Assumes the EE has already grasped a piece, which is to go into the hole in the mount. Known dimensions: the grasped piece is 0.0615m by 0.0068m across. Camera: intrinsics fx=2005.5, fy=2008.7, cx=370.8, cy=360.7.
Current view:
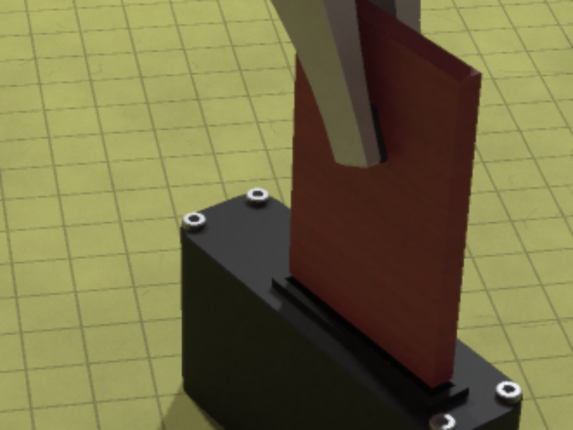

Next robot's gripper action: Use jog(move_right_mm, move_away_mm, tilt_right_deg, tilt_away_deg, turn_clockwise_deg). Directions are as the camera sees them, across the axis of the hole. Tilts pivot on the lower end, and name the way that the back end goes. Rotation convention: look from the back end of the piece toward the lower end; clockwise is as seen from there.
jog(-0.1, -0.3, 0, 0, 0)
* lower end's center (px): (368, 324)
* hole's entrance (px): (367, 330)
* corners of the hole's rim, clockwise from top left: (285, 278), (308, 269), (454, 385), (431, 396)
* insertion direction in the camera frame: [-0.05, 0.79, 0.62]
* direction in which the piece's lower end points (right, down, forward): [-0.05, 0.79, 0.61]
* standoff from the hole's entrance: 1.8 mm
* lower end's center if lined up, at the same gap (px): (367, 325)
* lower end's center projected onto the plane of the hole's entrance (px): (367, 329)
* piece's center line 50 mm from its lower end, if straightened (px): (377, 165)
